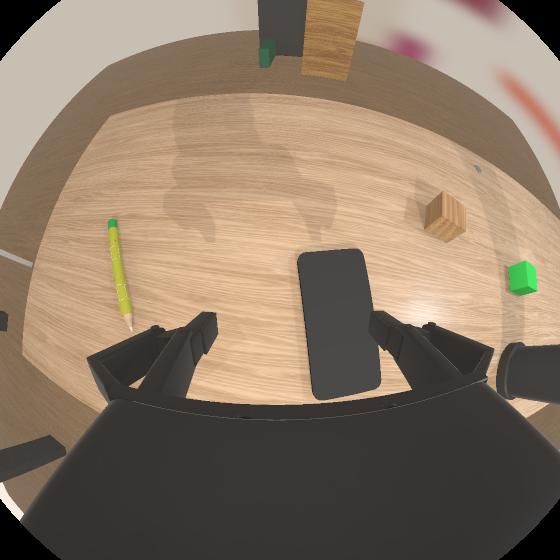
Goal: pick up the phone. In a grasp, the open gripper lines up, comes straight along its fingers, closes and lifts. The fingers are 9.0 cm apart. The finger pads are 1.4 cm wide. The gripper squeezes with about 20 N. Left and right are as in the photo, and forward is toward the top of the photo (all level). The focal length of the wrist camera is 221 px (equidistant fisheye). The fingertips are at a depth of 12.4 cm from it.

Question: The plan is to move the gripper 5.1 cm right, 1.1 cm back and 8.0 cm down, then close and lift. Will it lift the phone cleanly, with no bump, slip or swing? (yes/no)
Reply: yes

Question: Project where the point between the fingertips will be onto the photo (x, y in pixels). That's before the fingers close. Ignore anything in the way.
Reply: [341, 336]

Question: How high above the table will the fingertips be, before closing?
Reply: 0.5 cm

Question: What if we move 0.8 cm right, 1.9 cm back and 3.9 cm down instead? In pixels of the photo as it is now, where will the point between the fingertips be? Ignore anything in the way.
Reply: [301, 351]

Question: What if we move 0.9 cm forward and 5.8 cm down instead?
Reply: [289, 315]

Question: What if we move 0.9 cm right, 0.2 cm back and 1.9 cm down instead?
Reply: [306, 327]

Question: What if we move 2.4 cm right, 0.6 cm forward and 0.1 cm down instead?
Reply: [334, 313]
